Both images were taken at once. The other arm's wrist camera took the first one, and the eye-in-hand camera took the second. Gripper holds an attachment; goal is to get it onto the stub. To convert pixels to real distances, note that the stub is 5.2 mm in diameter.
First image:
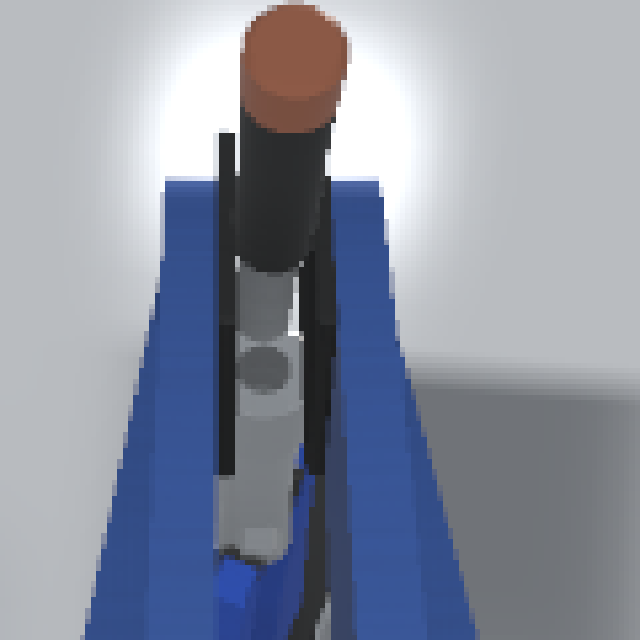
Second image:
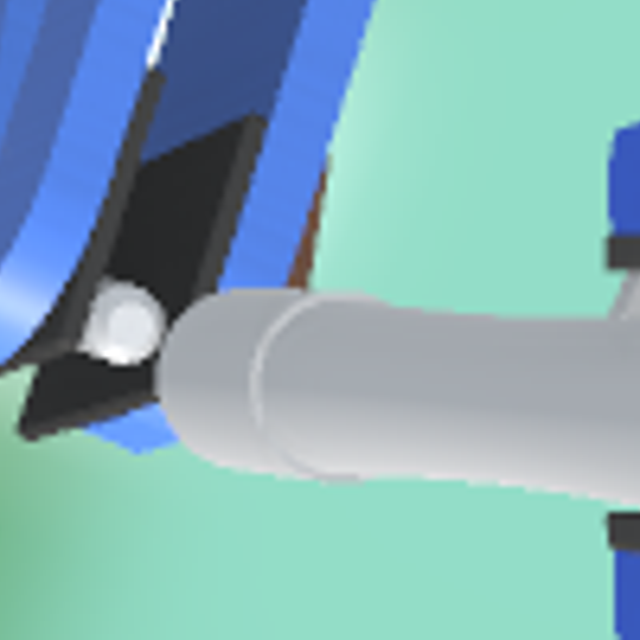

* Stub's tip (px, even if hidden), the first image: (262, 320)
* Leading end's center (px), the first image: (263, 369)
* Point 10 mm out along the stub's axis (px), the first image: (257, 353)
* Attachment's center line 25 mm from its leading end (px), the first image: (258, 456)
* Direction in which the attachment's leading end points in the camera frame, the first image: [0.00, -0.62, -0.79]
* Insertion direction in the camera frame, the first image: [0.02, -0.53, -0.85]
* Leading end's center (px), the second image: (241, 378)
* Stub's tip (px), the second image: (130, 326)
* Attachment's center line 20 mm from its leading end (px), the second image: (406, 392)
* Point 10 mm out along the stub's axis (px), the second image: (186, 344)
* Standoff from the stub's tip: 17.8 mm
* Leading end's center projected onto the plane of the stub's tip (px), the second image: (138, 344)
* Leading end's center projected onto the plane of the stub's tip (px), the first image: (272, 311)

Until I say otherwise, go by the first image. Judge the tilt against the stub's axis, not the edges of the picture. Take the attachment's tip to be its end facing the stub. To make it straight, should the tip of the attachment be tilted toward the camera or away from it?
The tip should be tilted 6° toward the camera.

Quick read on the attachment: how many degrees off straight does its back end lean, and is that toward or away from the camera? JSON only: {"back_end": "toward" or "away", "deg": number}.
{"back_end": "toward", "deg": 6}

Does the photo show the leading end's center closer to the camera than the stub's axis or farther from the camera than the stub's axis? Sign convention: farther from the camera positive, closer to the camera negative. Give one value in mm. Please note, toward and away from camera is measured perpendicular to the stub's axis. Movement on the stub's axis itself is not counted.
1.0

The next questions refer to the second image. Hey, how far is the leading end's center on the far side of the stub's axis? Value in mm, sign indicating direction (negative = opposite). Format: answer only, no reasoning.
0.9

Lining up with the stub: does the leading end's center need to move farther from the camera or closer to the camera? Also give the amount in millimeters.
0.9 mm closer
